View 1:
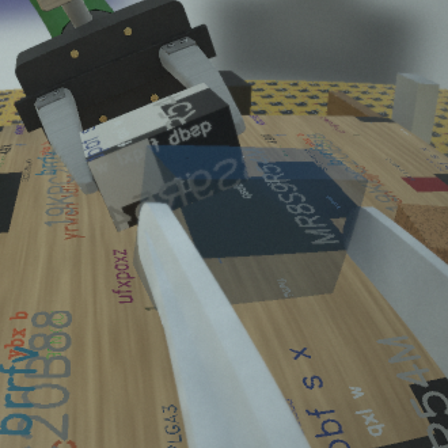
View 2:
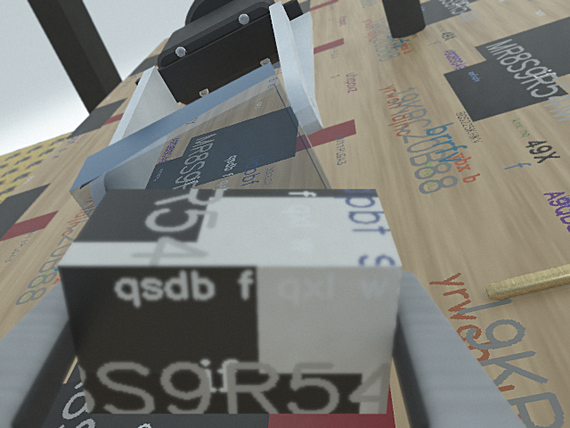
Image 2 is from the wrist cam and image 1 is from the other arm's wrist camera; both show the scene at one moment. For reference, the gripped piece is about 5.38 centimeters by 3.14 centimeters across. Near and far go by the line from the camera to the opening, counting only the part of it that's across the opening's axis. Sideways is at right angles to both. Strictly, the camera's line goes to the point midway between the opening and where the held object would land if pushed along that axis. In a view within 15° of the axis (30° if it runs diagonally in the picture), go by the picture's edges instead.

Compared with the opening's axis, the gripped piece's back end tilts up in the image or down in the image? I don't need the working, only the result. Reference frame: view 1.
Up
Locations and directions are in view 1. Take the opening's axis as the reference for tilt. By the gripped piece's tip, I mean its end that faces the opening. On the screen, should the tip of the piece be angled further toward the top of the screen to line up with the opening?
Yes
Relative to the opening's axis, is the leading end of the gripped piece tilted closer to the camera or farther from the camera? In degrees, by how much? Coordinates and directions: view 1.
Closer, 2°
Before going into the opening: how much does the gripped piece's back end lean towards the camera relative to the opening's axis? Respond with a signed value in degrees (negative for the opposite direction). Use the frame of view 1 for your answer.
-2
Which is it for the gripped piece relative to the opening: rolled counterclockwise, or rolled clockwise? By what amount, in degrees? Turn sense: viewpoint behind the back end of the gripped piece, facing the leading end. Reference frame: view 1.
Clockwise, 26°
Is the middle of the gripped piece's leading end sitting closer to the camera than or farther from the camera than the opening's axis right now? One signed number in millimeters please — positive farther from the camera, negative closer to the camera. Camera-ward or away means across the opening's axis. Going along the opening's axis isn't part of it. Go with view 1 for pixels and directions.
-4.3
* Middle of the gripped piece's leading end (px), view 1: [172, 171]
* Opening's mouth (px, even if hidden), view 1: [231, 205]
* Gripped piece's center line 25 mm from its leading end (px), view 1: [157, 144]
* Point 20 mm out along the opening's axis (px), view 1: [206, 179]
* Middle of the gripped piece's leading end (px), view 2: [244, 255]
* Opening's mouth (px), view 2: [209, 198]
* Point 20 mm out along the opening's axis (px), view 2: [208, 235]
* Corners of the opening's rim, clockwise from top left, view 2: [77, 193], [276, 91], [333, 203], [150, 291]
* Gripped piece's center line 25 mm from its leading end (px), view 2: [235, 329]
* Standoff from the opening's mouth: 32.5 mm
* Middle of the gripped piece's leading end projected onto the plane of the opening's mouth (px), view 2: [238, 192]
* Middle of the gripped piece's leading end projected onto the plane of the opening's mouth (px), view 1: [208, 211]
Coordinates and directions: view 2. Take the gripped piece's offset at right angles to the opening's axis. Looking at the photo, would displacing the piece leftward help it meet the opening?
Yes
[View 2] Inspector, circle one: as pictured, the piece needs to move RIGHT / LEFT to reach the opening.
Left
